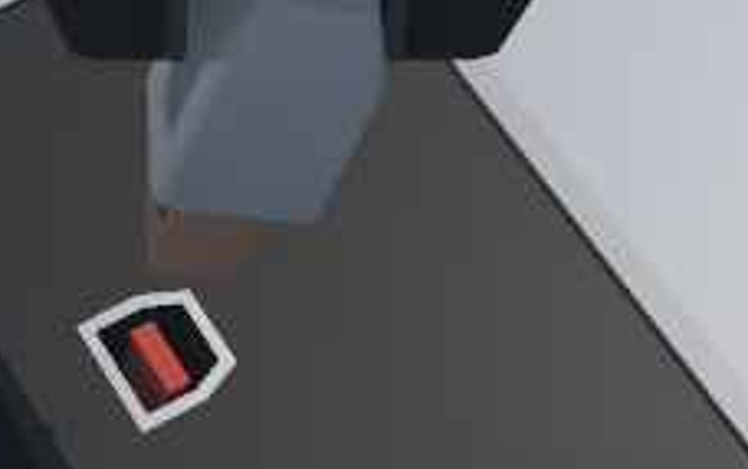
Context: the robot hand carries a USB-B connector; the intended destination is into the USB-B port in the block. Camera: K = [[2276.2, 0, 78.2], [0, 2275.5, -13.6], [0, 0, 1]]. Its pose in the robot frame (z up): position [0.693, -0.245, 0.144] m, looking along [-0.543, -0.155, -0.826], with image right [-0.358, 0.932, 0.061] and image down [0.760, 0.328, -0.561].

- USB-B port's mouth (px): [161, 352]
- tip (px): [192, 232]
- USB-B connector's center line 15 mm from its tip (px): [241, 123]
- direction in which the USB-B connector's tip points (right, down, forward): [-0.20, 0.61, 0.77]
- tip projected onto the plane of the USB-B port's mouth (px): [167, 348]
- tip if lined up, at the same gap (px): [185, 236]
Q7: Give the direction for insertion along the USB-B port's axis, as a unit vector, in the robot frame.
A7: [0.00, 0.00, -1.00]
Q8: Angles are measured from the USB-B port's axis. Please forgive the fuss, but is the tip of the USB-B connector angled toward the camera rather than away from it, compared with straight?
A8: Yes
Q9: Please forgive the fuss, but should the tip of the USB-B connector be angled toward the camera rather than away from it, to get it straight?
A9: No
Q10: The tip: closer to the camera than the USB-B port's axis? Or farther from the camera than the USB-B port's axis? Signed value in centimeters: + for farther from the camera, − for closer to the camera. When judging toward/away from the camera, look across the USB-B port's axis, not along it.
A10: 0.0
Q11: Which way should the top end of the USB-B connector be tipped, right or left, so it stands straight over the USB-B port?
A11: It should be tipped left.
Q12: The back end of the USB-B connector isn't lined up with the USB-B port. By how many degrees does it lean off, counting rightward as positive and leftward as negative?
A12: +7°
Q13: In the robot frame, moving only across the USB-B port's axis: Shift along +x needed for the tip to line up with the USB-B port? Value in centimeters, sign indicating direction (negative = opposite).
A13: 0.1
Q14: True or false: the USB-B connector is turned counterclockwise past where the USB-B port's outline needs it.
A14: False
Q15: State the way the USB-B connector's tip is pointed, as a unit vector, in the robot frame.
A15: [0.12, -0.10, -0.99]
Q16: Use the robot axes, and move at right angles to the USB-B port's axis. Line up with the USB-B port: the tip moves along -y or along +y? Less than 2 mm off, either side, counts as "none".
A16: none
